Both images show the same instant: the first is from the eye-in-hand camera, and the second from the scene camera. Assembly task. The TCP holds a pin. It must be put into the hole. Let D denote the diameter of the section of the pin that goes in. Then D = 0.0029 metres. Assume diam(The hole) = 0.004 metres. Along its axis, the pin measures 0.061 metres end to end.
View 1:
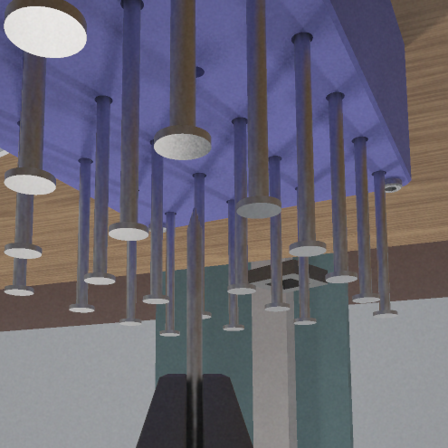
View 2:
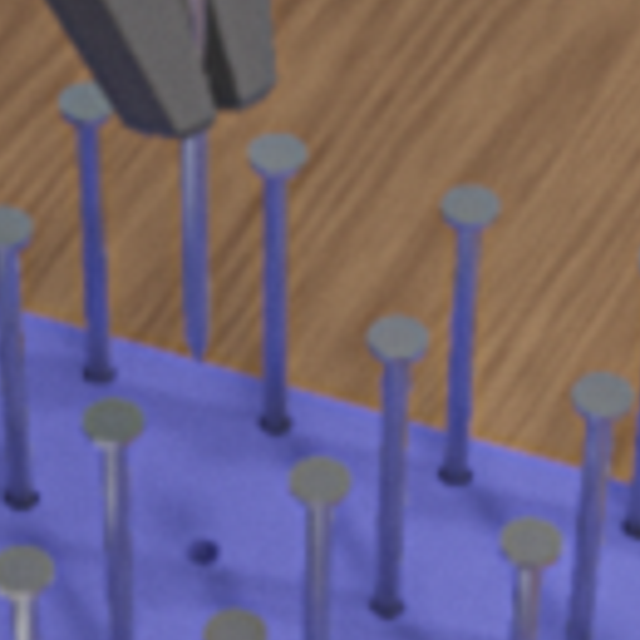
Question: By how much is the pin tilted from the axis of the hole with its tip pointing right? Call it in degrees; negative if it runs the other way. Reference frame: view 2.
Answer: 0

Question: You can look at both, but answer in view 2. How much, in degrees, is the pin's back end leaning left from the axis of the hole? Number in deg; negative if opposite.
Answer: 0

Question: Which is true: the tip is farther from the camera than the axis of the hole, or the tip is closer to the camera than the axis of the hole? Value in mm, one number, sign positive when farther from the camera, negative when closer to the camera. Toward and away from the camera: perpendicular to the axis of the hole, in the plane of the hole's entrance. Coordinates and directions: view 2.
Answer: 0

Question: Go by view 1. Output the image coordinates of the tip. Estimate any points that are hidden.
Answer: (194, 208)

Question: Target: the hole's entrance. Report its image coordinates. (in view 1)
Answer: (194, 72)

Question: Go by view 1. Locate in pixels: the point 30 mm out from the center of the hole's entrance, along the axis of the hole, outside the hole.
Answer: (194, 215)

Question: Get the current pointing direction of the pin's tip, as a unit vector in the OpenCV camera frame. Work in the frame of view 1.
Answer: [0.00, -0.99, 0.14]

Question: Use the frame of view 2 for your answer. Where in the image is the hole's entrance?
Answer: (202, 552)

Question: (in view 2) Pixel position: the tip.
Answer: (197, 363)

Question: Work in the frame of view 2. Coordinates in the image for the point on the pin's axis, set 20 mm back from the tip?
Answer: (195, 219)

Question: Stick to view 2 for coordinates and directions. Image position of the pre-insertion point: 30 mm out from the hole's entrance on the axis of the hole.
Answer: (199, 354)

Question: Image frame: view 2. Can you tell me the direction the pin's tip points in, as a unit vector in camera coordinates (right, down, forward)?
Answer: [-0.04, 0.65, 0.76]

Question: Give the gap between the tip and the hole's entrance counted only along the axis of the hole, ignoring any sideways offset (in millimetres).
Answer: 29

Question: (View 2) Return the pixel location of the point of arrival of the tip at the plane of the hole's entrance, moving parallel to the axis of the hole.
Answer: (201, 550)

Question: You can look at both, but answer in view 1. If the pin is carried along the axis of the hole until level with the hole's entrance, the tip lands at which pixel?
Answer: (194, 71)
